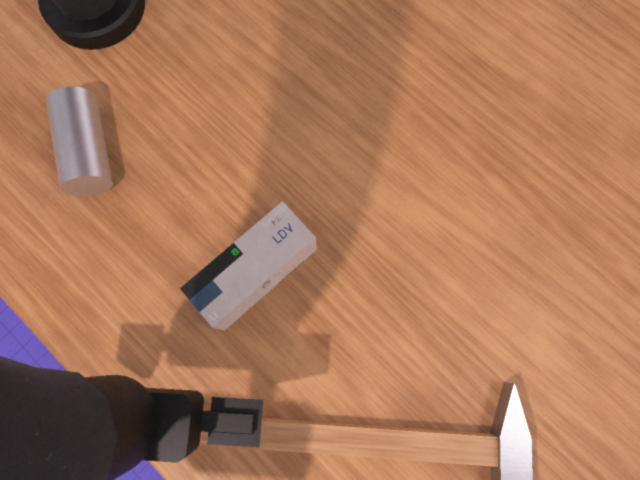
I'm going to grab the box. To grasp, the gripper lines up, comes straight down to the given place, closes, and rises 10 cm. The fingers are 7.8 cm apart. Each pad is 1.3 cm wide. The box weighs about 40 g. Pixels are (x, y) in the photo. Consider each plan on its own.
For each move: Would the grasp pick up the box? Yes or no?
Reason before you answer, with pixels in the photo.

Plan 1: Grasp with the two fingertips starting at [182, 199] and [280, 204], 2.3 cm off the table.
Way in: a finger hits the box at [279, 204].
Answer: No

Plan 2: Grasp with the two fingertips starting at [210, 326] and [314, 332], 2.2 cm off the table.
Way in: a finger hits the box at [203, 316].
Answer: No

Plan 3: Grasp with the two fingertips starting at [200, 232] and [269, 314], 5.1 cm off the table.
Way in: clear.
Between the pads: nothing. They close 0.7 cm short of it.
Answer: No
